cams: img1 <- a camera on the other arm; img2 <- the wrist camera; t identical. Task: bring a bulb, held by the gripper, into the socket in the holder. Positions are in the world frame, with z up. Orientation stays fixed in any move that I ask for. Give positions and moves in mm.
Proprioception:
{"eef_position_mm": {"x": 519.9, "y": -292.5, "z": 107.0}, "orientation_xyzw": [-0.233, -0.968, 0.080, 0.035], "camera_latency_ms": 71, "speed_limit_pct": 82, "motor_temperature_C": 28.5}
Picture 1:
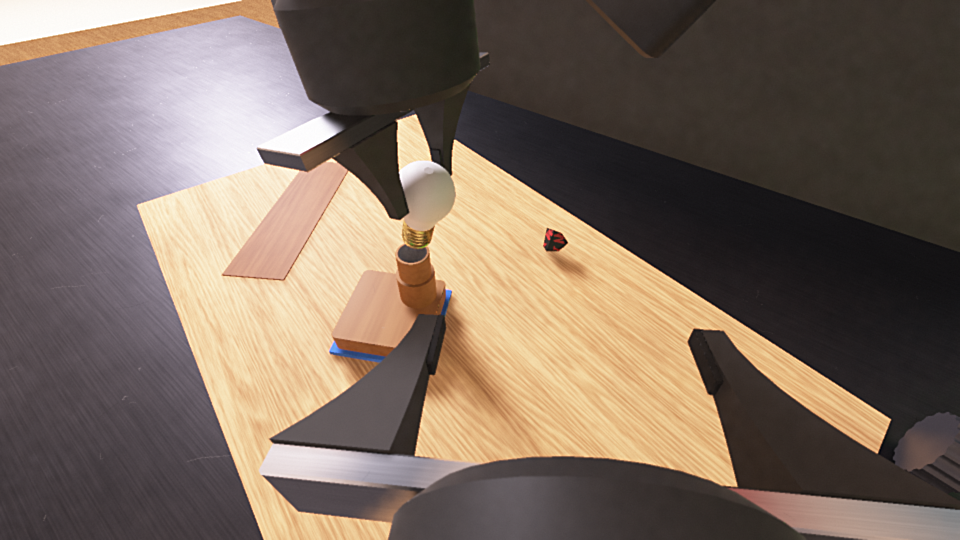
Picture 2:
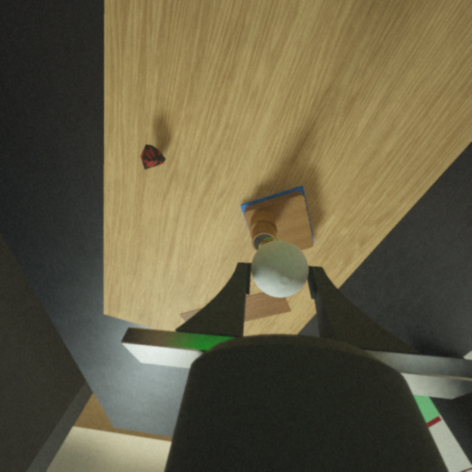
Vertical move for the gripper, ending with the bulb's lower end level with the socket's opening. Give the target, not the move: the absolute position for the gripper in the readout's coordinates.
{"x": 519.9, "y": -292.5, "z": 88.9}
